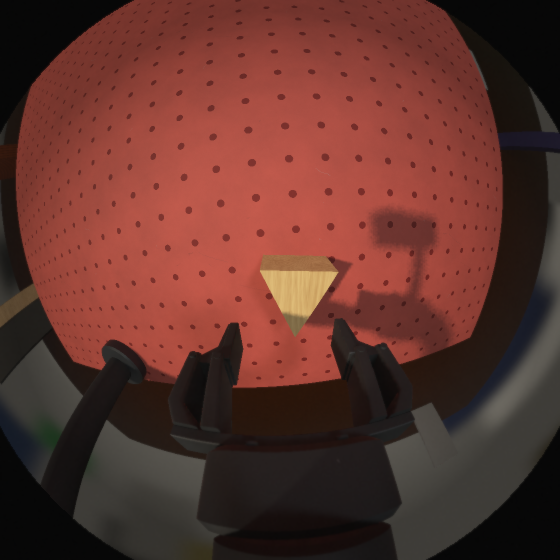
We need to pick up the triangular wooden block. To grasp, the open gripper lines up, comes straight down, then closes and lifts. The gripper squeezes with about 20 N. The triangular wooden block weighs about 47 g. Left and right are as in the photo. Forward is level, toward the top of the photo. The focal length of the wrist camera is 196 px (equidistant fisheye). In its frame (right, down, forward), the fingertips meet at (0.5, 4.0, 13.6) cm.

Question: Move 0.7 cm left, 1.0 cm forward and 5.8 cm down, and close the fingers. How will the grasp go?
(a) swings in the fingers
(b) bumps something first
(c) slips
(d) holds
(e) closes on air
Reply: b
